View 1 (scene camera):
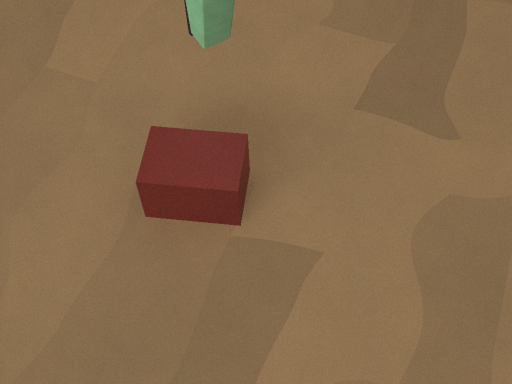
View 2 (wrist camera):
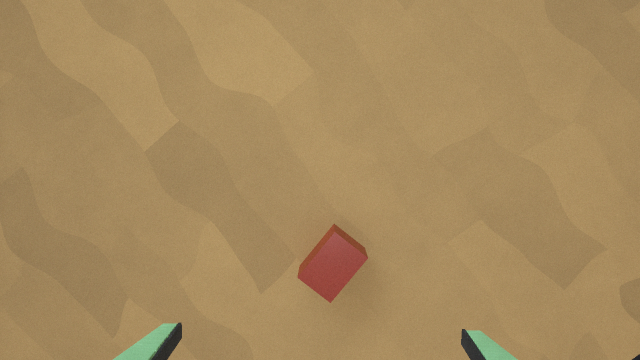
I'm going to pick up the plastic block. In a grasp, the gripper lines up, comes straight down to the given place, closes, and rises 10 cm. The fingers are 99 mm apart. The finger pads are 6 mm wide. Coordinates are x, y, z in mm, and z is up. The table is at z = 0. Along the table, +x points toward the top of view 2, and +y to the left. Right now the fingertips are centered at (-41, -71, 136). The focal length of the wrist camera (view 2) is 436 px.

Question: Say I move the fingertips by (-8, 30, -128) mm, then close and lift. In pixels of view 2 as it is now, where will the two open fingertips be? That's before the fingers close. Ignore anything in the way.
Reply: (200, 250) and (353, 253)

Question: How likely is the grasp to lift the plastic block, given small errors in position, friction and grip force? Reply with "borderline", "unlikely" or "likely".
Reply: unlikely

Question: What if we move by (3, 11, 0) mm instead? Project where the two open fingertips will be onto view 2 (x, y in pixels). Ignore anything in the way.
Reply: (150, 320) and (430, 327)

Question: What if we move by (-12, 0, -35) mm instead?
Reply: (209, 317) and (435, 323)

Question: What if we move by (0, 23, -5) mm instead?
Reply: (123, 323) and (393, 329)

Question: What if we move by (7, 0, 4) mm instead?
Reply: (177, 317) and (465, 323)

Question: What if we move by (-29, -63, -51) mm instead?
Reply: (350, 337) and (557, 342)
